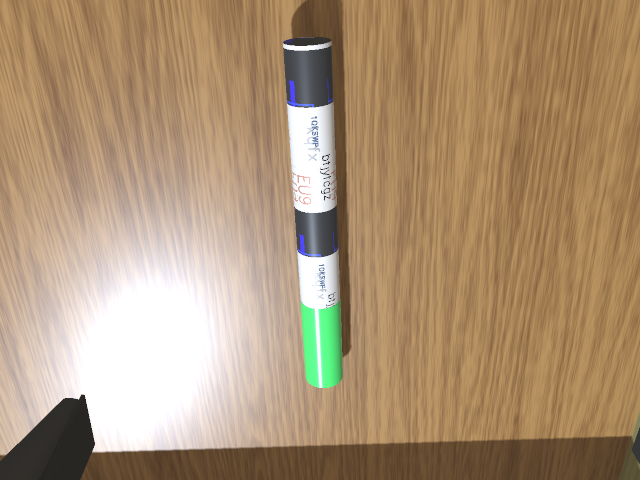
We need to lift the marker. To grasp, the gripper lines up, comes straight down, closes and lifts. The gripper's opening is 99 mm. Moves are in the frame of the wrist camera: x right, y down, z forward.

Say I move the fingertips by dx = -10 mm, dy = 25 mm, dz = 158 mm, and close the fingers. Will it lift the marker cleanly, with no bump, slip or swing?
Yes
